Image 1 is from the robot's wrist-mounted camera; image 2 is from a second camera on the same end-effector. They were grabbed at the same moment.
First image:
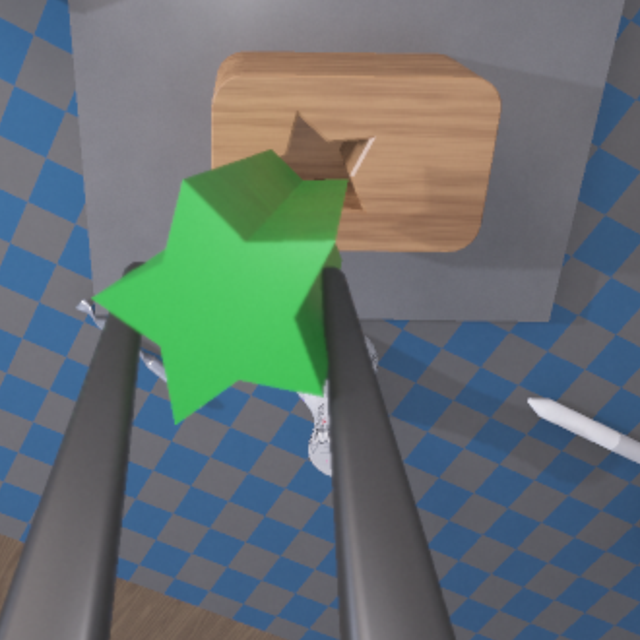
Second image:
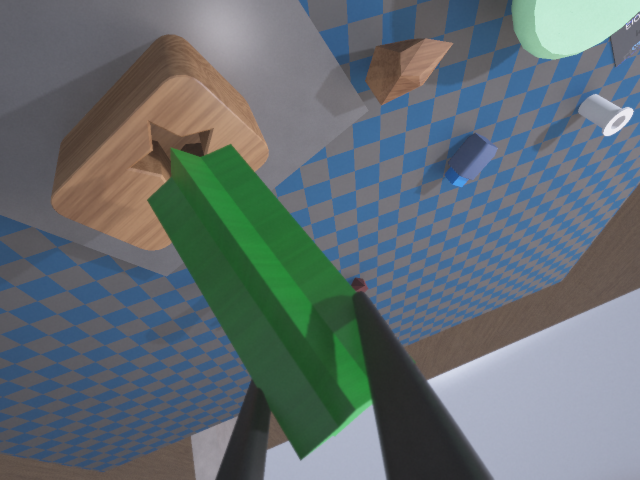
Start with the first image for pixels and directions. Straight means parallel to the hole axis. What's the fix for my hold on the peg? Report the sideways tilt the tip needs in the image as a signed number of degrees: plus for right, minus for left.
-6°
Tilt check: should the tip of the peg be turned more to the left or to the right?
left
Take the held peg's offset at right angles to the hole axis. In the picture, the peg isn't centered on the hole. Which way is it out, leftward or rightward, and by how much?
Leftward, 10 mm
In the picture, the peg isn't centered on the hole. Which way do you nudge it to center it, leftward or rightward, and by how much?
Rightward, 10 mm
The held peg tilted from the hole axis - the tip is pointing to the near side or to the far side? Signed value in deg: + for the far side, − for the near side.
16
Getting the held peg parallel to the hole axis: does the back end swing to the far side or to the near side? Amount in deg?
far side, 16°
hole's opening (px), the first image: (315, 175)
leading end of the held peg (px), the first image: (288, 215)
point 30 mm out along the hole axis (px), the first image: (325, 210)
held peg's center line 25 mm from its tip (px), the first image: (279, 229)
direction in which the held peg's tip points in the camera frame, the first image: [0.18, -0.19, 0.97]
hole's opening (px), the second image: (178, 160)
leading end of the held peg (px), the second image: (197, 180)
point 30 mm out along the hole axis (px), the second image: (186, 203)
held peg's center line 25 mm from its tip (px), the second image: (227, 222)
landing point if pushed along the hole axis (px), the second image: (188, 142)
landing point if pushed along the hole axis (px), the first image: (284, 183)
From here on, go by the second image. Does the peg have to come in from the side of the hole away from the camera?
No
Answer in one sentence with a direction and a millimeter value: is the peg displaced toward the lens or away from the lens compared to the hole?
It is displaced 9 mm toward the lens.
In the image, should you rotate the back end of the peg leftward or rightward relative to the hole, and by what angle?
Leftward, 17°
